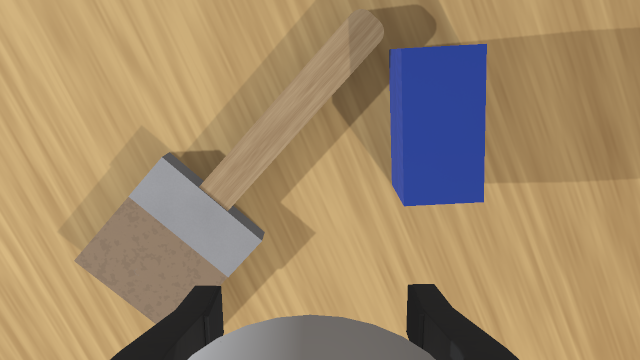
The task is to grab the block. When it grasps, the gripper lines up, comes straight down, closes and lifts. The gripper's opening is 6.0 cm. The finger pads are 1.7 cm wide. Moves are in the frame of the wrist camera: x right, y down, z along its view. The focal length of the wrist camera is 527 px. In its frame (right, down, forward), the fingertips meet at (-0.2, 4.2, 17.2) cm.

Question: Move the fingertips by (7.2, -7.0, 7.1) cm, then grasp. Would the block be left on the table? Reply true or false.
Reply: true

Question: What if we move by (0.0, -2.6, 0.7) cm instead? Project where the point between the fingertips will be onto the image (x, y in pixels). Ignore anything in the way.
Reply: (315, 228)

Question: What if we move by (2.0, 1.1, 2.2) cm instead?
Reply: (370, 323)

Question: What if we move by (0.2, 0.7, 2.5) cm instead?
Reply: (320, 311)

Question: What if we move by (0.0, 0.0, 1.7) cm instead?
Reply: (315, 297)

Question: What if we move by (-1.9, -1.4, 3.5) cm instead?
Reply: (267, 251)

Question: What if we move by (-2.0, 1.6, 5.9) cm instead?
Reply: (271, 311)
